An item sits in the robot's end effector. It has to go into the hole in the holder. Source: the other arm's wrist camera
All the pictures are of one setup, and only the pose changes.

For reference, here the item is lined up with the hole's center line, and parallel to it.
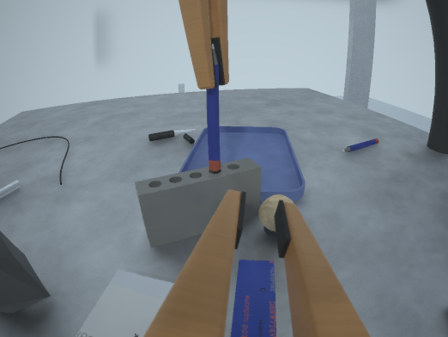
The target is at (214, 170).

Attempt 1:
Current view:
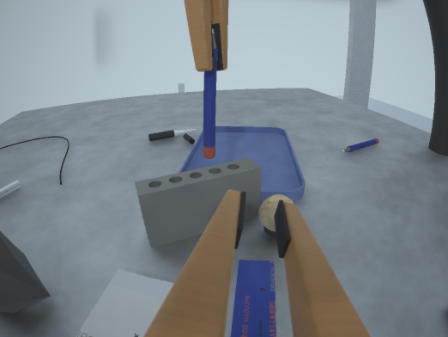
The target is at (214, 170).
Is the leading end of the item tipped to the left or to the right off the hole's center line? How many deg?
left, 2°
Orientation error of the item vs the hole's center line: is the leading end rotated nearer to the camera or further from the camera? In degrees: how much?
nearer, 4°
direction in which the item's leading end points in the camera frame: [-0.06, 0.95, 0.30]

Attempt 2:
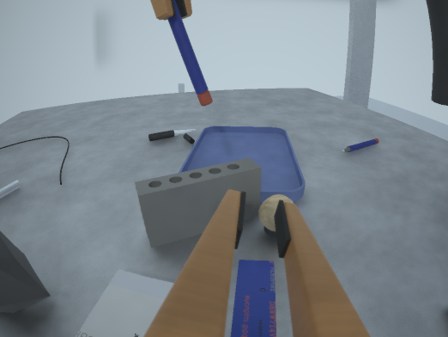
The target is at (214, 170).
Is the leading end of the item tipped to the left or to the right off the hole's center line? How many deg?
right, 20°
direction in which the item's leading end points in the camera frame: [0.31, 0.87, 0.39]

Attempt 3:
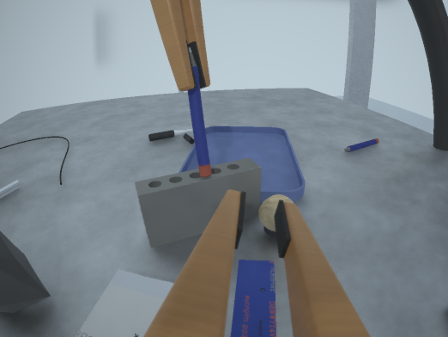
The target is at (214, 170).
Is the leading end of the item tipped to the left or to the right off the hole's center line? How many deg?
right, 6°
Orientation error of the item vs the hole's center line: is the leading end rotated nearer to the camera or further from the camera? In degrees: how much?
nearer, 9°
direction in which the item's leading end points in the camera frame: [0.10, 0.97, 0.23]

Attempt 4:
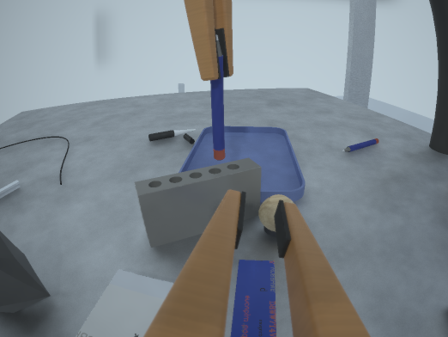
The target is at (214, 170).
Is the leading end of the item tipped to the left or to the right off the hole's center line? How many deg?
right, 1°
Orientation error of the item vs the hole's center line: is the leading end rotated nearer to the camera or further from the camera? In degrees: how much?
further, 8°
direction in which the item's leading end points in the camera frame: [-0.04, 0.87, 0.49]

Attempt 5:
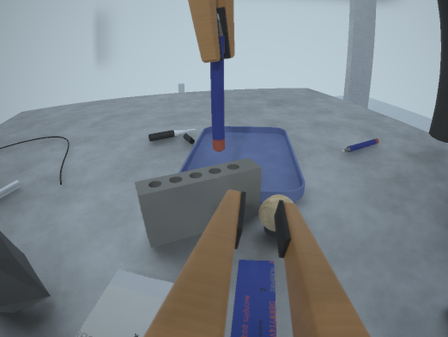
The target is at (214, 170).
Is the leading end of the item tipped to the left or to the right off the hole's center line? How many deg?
0°
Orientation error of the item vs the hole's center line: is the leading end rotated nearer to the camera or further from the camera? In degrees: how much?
further, 5°
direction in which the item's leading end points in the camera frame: [-0.03, 0.90, 0.43]

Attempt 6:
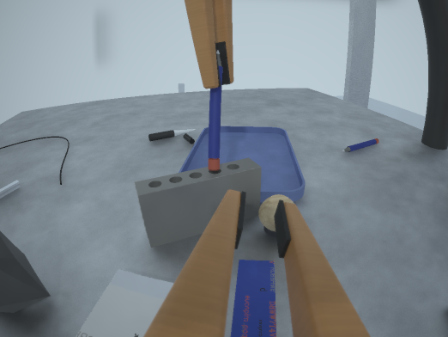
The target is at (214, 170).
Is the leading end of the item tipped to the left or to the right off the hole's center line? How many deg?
left, 3°
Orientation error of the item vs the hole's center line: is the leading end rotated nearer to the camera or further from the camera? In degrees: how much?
nearer, 20°
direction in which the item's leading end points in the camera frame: [-0.02, 1.00, 0.01]

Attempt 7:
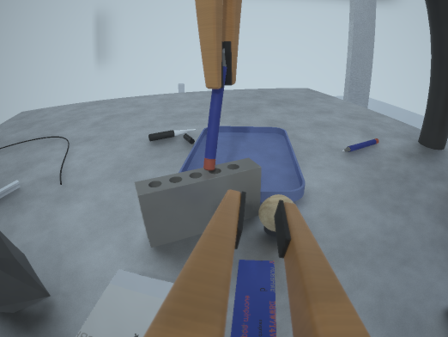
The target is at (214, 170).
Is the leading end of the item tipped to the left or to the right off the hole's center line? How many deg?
left, 8°
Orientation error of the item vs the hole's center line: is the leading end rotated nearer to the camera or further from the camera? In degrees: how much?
nearer, 12°
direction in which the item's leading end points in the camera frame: [-0.13, 0.98, 0.13]
